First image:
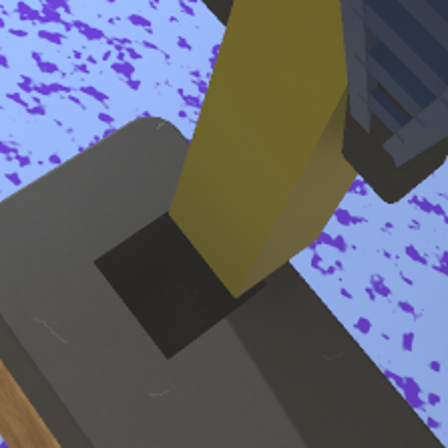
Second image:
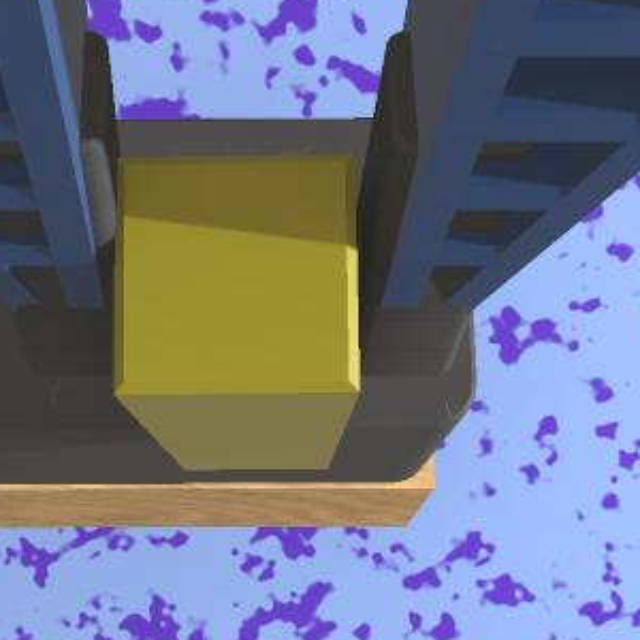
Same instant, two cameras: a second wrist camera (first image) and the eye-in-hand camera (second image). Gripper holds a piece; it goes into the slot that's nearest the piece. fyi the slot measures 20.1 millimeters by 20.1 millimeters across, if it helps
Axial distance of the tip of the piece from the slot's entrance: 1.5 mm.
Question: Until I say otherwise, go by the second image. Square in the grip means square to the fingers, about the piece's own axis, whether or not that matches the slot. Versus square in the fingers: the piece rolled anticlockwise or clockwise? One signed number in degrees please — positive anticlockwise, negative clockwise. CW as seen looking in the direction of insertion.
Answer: 0
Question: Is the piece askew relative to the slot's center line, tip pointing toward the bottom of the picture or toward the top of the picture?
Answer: Up
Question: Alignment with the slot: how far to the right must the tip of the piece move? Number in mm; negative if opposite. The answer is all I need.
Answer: +0.3
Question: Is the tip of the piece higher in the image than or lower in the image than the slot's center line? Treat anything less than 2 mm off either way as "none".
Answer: Lower
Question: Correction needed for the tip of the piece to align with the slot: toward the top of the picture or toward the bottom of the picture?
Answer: Up
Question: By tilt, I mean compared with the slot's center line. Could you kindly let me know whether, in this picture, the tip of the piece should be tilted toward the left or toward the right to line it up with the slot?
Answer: The tip should be tilted toward the left.
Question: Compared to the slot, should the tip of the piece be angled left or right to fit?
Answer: Left.
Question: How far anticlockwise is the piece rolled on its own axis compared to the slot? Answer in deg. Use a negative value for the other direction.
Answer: 0
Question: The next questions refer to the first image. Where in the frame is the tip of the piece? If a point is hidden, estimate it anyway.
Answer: (242, 229)
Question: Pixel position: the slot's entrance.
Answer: (181, 273)
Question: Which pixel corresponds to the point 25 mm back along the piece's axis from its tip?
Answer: (275, 157)
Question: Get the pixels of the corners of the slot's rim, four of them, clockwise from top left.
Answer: (92, 261), (193, 194), (267, 284), (167, 360)
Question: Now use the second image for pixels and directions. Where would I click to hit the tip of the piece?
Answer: (255, 399)
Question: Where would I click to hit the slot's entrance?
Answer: (257, 308)
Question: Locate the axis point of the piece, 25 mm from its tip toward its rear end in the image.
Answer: (250, 370)
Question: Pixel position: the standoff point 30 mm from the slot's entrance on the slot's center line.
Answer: (262, 230)
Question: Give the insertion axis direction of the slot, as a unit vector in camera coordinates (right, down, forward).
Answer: [0.01, 0.24, 0.97]
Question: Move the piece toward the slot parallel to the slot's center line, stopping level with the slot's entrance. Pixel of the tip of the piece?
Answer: (255, 401)
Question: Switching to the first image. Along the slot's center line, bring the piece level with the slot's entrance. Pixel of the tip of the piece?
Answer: (241, 232)
